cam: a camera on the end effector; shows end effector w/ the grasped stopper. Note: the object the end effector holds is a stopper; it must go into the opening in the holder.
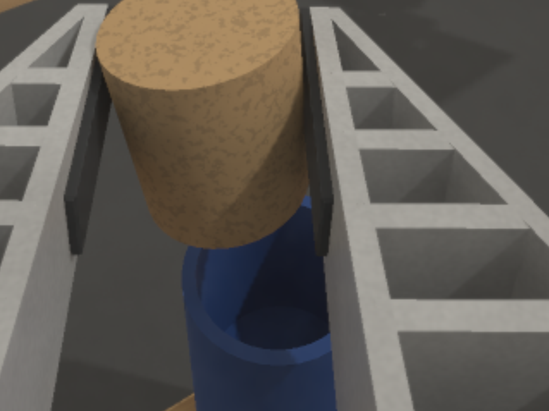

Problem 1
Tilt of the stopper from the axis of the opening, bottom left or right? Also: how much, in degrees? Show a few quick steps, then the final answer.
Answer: Bottom at (227, 179)
20 mm back along its center line: (206, 68)
If it were straight, that would be at (220, 71)
The difference has a component of 14.2 px left
At about 7.4 px/mm, that's 14.2 / 7.4 = 1.9 mm
Its back end leans asin(1.9 / 20) = 5° that way, so its bottom points right
Answer: 5 degrees right

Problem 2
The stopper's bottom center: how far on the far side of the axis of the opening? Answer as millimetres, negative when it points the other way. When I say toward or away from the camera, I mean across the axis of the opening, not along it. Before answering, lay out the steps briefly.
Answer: Bottom at (227, 179), opening at (276, 269)
Gap along the axis ≈ 20.6 mm
Pushed straight in, it lands at (234, 274)
Its miss has a component of 2.5 px towards the camera
Scale that way ≈ 5.75 px/mm
Offset = 2.5 / 5.75 = 0.4 mm
Answer: -0.4

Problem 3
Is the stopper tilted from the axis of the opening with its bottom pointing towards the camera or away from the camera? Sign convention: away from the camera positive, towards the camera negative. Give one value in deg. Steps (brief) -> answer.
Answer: Bottom at (227, 179)
20 mm back along its center line: (206, 68)
If it were straight, that would be at (220, 71)
The difference has a component of 5.3 px away from the camera
At about 4.98 px/mm, that's 5.3 / 4.98 = 1.1 mm
Its back end leans asin(1.1 / 20) = 3° that way, so its bottom points towards the camera
Answer: -3

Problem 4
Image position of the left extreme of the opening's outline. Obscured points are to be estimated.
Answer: (195, 273)

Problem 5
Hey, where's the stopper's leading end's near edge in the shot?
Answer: (228, 248)

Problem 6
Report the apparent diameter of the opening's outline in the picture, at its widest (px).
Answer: 163

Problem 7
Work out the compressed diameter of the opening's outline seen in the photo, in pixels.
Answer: 147
